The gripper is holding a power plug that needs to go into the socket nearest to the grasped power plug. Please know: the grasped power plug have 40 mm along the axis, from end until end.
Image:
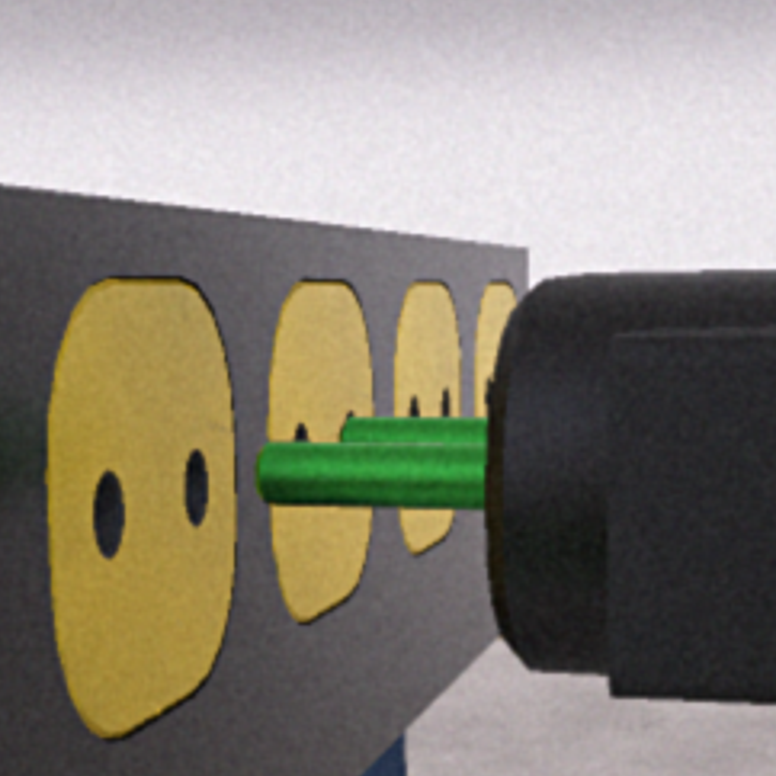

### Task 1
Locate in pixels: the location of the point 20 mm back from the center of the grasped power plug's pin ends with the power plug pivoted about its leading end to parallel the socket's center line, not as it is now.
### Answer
[585, 457]

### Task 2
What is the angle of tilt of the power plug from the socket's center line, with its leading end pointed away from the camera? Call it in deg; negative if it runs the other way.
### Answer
2.8

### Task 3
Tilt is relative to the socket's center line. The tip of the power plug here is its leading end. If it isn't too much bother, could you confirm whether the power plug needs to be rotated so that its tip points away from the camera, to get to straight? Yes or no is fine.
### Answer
No

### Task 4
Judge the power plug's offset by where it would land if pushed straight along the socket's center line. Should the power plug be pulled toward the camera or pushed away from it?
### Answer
pulled

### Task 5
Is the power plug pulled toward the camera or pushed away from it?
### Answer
pushed

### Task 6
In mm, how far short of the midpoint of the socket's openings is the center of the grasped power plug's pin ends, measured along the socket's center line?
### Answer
10.6 mm

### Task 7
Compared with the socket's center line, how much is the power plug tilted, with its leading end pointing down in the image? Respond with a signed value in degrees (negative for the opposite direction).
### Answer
-1.0

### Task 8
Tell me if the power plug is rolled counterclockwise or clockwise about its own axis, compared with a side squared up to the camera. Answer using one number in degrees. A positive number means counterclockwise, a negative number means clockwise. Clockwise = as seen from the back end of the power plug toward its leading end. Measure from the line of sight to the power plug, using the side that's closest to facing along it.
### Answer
6.4

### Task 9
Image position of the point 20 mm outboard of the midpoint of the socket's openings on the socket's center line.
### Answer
[426, 502]

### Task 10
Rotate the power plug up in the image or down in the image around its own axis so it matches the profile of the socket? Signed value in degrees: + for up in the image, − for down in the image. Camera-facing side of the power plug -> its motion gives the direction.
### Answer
1.5

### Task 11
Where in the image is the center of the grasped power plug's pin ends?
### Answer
[305, 458]

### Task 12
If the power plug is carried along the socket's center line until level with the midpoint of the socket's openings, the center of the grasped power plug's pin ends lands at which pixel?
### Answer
[168, 458]

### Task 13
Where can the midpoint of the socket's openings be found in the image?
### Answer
[155, 500]
